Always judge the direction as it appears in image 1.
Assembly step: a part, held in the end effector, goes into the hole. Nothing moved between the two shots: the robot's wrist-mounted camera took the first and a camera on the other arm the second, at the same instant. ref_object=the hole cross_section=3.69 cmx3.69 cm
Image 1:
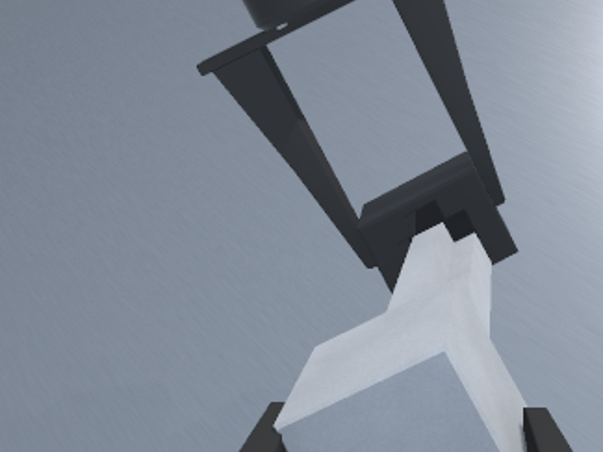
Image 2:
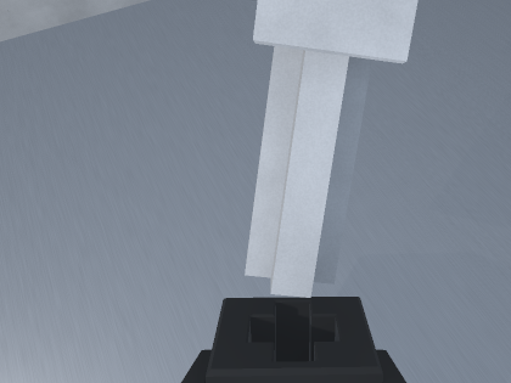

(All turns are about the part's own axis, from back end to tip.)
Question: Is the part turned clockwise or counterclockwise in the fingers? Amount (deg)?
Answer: 30 degrees counterclockwise
